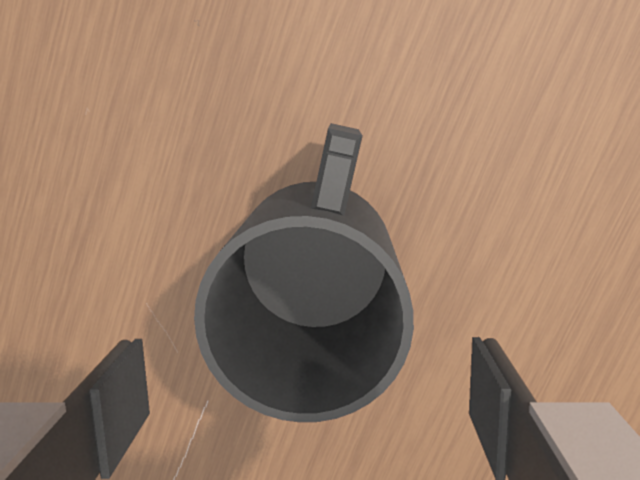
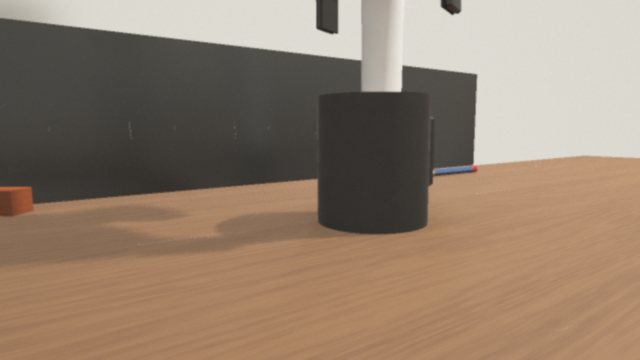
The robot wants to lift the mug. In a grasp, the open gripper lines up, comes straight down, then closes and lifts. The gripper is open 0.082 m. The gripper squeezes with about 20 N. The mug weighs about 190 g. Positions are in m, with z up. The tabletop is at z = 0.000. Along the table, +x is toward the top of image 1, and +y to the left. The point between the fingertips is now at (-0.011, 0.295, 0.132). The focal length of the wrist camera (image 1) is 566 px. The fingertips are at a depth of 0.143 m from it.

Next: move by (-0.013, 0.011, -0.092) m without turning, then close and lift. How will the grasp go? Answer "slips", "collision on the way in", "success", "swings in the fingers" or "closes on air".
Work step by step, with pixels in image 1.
Open fingertips: (196, 302) and (392, 300)
Their height above the table: 0.039 m
Way in: a finger hits the mug at (404, 329).
Answer: collision on the way in

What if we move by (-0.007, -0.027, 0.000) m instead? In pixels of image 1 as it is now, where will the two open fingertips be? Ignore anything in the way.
(253, 404) and (577, 404)

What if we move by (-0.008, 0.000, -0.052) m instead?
(198, 326) and (435, 325)

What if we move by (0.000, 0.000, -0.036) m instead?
(184, 322) and (444, 321)

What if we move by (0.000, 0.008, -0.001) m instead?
(117, 373) and (436, 372)

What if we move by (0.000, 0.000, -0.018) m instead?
(168, 346) and (455, 345)

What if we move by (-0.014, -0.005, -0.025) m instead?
(193, 380) and (464, 380)

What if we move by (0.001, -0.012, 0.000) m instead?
(192, 373) and (517, 373)
